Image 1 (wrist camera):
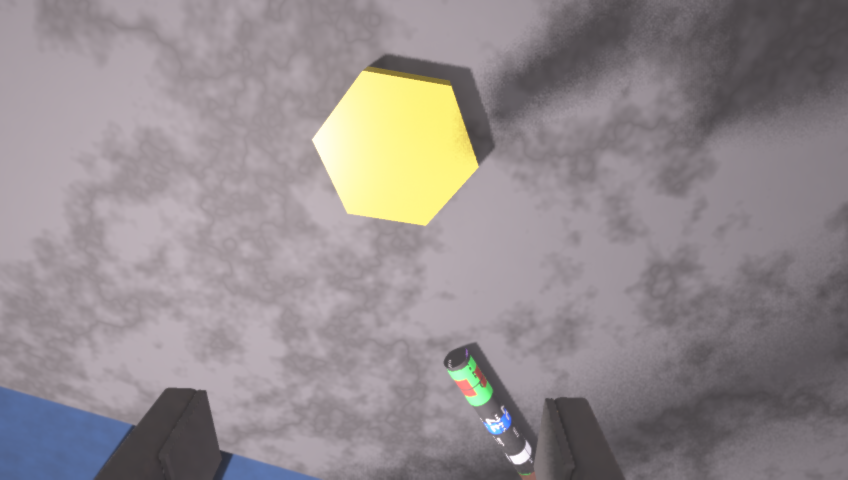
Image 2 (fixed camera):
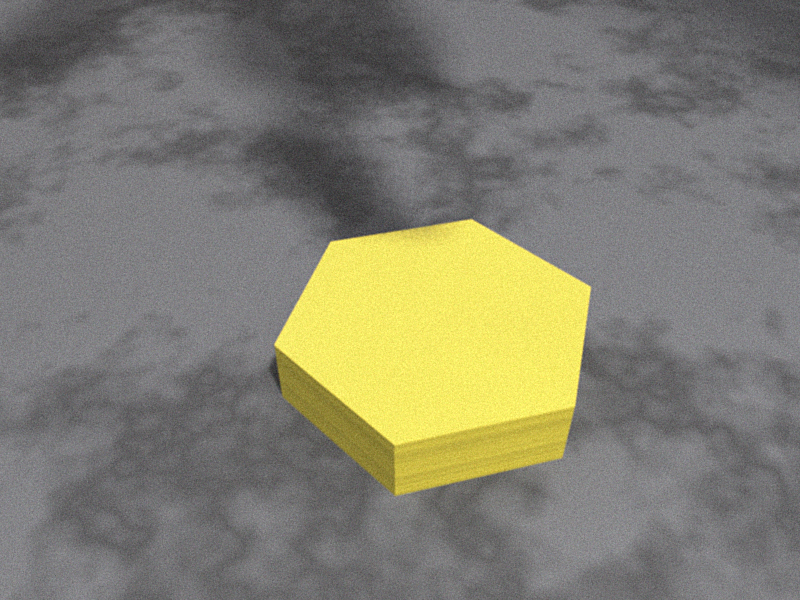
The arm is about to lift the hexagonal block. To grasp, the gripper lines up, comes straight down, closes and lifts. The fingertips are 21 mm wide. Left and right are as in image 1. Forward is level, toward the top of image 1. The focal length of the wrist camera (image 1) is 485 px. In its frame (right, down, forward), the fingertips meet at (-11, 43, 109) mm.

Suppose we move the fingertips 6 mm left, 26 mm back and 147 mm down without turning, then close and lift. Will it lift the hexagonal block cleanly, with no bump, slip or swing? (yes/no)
no

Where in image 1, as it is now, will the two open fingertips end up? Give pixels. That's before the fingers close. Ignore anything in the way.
(326, 244) and (465, 247)

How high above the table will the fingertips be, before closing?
6 mm
